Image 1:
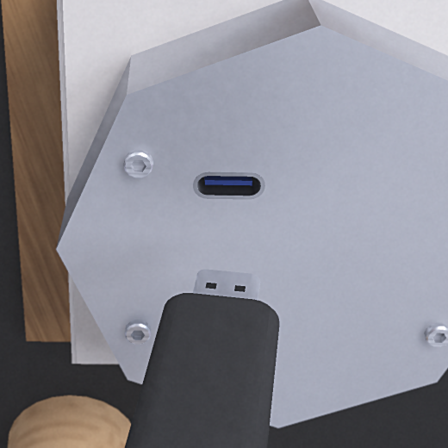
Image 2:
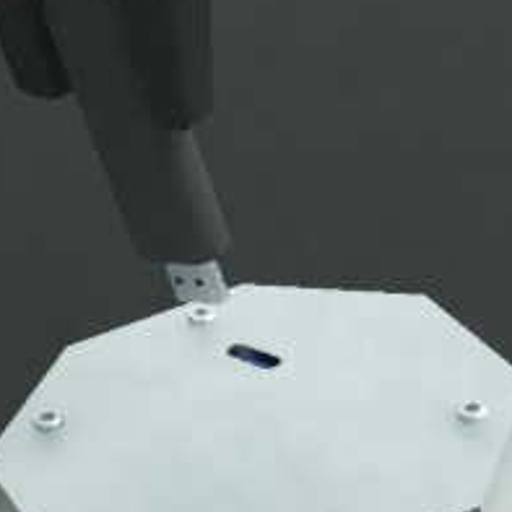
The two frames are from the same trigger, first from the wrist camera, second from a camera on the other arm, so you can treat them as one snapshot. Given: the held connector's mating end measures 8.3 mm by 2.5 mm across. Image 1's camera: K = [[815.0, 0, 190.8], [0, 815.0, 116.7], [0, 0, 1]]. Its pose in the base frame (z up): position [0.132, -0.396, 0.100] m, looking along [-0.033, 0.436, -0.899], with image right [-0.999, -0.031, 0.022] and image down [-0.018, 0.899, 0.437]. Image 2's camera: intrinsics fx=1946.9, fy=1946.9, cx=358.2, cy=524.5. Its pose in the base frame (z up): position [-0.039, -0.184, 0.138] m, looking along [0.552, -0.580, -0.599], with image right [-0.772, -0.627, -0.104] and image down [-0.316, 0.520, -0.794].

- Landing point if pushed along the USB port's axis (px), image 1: (223, 225)
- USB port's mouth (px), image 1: (229, 185)
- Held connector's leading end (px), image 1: (228, 277)

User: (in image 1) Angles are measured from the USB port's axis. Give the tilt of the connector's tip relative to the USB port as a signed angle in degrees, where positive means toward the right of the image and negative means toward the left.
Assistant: +11°
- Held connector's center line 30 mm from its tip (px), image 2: (121, 83)
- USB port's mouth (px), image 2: (253, 356)
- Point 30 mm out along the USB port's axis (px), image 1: (246, 329)

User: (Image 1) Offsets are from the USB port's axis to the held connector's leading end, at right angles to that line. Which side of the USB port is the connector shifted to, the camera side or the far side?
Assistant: The far side, 6 mm.

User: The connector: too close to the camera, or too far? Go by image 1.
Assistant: Too far
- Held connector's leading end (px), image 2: (203, 299)
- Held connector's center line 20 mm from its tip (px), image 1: (205, 397)

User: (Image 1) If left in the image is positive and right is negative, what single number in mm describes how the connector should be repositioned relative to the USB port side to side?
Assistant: -1 mm

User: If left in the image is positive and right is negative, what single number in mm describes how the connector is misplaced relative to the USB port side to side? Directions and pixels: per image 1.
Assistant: +1 mm
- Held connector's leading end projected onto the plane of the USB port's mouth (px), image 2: (217, 379)

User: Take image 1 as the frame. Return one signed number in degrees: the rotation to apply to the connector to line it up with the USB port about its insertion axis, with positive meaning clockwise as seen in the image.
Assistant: 2

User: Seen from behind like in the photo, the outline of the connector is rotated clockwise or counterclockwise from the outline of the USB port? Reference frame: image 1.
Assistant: counterclockwise

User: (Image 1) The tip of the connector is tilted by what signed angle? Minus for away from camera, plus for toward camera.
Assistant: +2°

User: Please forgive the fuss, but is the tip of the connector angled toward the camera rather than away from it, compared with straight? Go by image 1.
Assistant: Yes
